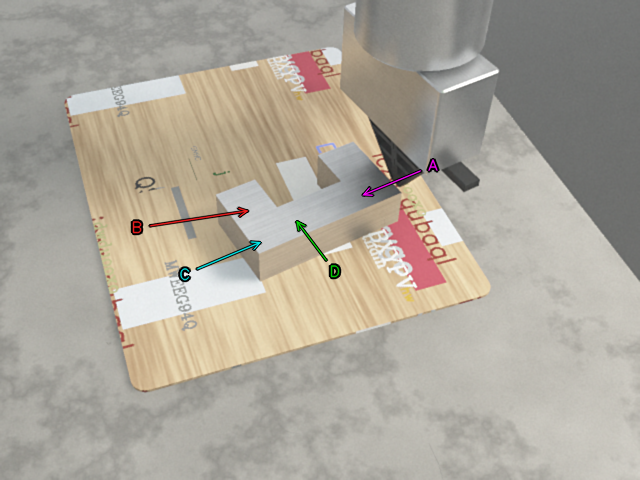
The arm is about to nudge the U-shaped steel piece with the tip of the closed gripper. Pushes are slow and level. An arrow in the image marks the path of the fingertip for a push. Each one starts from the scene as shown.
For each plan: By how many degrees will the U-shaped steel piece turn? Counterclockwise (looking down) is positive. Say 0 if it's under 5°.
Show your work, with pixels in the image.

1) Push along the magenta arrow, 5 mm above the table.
Center of mass: [312, 212]
Path: [420, 170] to [363, 194]
Looking along the push, its line passes 4 mm right of the center of mass.
That leaves almost no lever to turn it.
Answer: 0

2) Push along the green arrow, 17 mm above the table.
Center of mass: [312, 212]
Path: [326, 260] to [297, 221]
Looking along the push, its line passes 14 mm left of the center of mass.
Pushing on the left turns it clockwise.
Answer: -20
